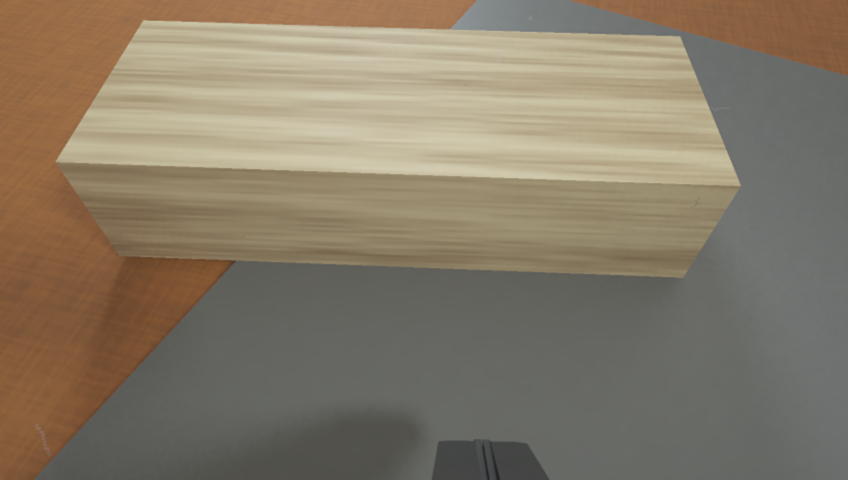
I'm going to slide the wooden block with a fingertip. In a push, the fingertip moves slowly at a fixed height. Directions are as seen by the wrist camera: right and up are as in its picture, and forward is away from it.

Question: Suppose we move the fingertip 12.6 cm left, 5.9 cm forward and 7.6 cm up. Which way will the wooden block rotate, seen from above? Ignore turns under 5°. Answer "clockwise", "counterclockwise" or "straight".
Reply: clockwise
